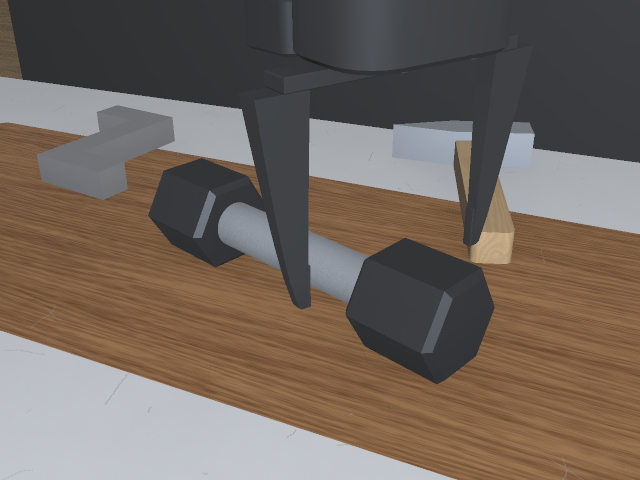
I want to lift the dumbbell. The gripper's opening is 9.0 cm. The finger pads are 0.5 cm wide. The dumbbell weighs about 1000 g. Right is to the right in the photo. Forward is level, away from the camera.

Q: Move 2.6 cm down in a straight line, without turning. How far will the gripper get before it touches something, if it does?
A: All the way
